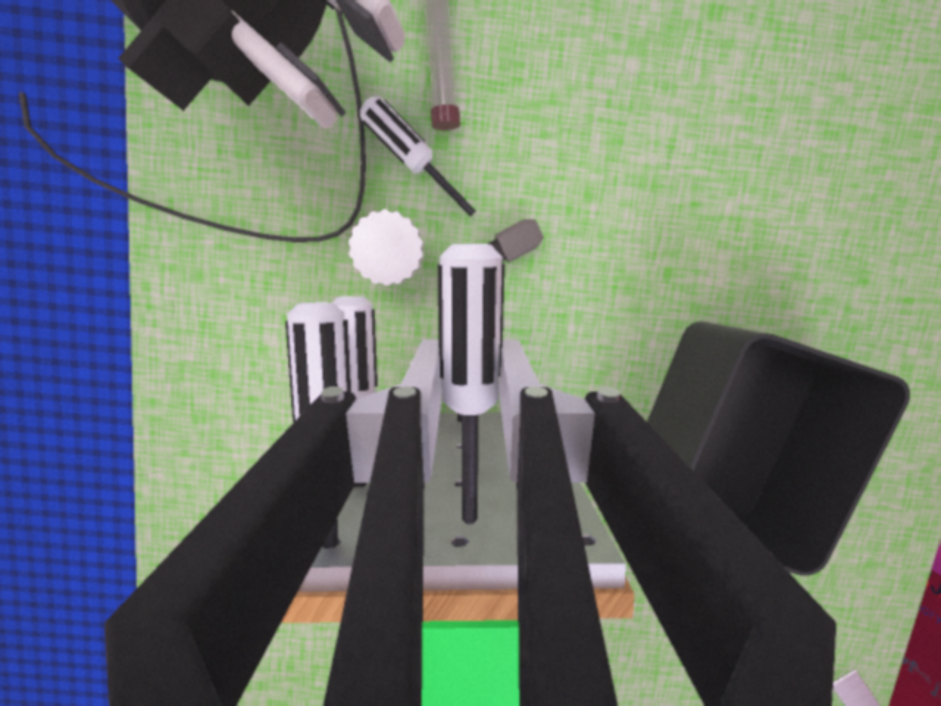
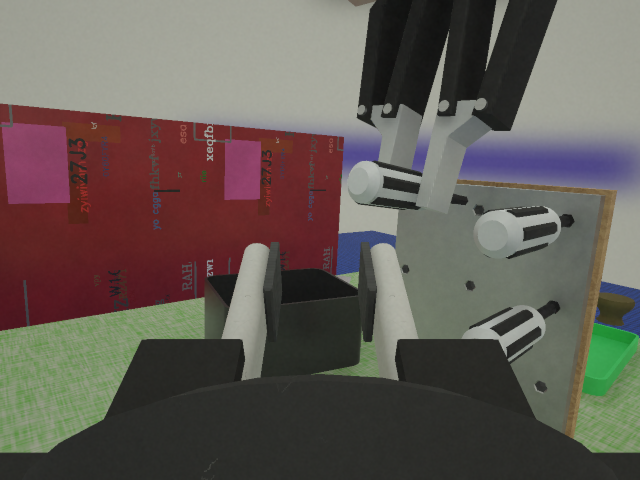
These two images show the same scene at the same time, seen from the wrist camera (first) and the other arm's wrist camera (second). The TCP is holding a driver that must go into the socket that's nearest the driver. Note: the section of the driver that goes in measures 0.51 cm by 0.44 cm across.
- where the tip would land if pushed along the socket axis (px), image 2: x=473, y=200
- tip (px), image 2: x=464, y=200
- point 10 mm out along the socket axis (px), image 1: x=459, y=513

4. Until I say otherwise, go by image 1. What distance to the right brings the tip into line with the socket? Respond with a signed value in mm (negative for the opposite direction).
-3

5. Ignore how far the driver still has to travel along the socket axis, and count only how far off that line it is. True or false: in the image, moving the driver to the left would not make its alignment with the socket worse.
True
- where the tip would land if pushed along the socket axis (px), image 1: x=469, y=550
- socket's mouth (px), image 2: x=478, y=210
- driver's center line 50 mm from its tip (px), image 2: x=409, y=190
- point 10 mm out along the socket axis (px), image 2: x=469, y=210
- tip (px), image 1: x=469, y=520
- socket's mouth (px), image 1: x=459, y=541

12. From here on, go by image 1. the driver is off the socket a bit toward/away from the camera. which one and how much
toward, 5 mm

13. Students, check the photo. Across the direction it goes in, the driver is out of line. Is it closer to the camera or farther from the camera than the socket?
Closer
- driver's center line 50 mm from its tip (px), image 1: x=470, y=370

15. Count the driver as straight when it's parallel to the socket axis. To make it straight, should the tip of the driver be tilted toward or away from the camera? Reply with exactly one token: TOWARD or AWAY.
TOWARD

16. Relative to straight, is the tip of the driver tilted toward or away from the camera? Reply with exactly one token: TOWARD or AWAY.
AWAY
